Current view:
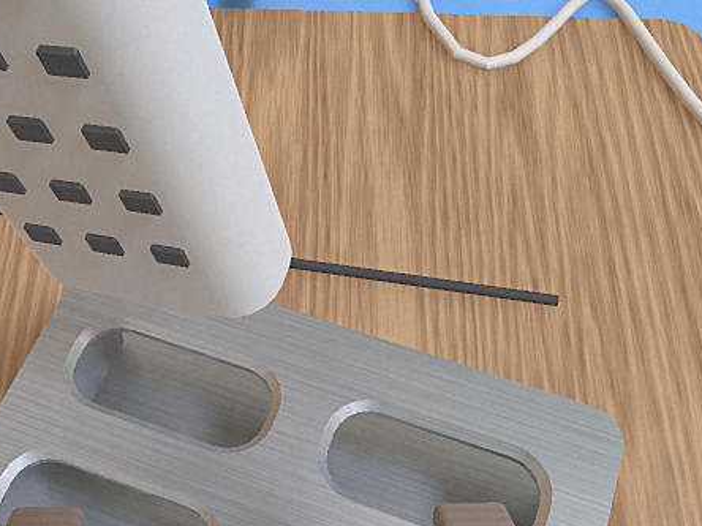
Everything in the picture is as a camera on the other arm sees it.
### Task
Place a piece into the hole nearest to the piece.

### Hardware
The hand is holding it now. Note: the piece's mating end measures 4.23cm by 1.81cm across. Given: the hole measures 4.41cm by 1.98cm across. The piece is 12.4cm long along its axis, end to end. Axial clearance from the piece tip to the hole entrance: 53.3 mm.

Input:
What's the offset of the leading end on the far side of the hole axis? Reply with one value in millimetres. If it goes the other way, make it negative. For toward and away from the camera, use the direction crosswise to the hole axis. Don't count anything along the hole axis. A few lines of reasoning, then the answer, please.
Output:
Leading end at [166, 258], hole at [171, 382]
Gap along the axis ≈ 53.3 mm
Pushed straight in, it lands at [188, 405]
Its miss has a component of 25.5 px to the near side
Scale that way ≈ 4.13 px/mm
Offset = 25.5 / 4.13 = 6.2 mm
=> -6.2
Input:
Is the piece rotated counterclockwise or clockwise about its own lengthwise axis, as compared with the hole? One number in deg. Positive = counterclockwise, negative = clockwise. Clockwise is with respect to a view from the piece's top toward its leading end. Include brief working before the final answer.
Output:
Across its leading end, its midline runs from [148, 299] to [183, 218]
Matched to the hole, that would run from [147, 299] to [184, 219]
So it's rolled about 1° counterclockwise
=> 1
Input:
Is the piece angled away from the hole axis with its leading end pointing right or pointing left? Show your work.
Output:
Leading end at [166, 258]
50 mm back along its center line: [29, 14]
If it were straight, that would be at [127, 2]
The difference has a component of 99.0 px left
At about 8.74 px/mm, that's 99.0 / 8.74 = 11.3 mm
Its top leans asin(11.3 / 50) = 13° that way, so its leading end points right
=> right
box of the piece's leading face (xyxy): [55, 209, 286, 312]
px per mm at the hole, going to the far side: 4.1
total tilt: 13°
